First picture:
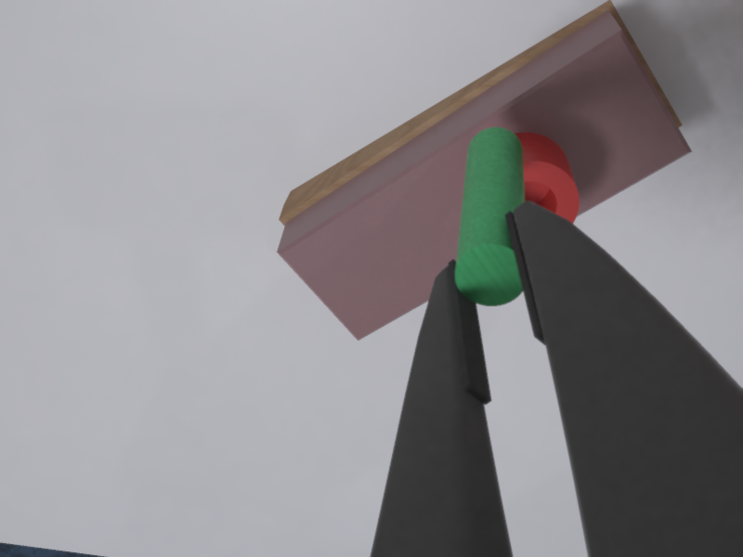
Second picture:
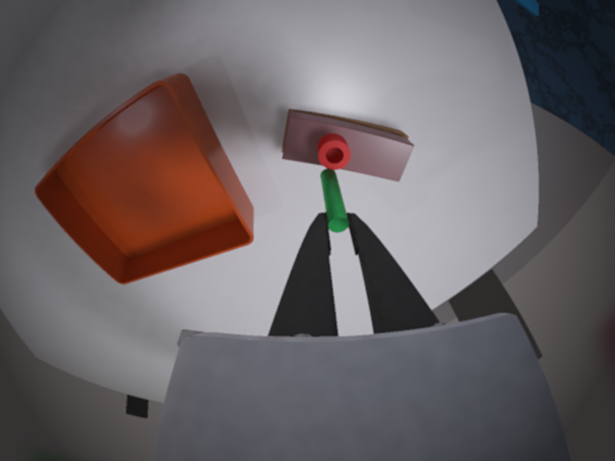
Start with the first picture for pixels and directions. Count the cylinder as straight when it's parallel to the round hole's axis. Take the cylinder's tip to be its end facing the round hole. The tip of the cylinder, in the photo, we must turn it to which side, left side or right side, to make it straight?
left

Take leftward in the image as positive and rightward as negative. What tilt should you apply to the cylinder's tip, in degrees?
4°

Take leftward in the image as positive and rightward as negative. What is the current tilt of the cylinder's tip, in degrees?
-4°

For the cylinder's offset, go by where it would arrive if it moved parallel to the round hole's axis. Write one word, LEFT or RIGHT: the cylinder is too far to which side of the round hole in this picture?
LEFT

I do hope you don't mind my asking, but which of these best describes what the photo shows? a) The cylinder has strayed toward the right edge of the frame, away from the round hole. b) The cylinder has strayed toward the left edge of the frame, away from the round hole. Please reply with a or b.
b

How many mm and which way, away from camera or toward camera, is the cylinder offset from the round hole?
13 mm toward the camera.

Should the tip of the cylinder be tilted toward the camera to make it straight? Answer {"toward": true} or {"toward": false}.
{"toward": true}
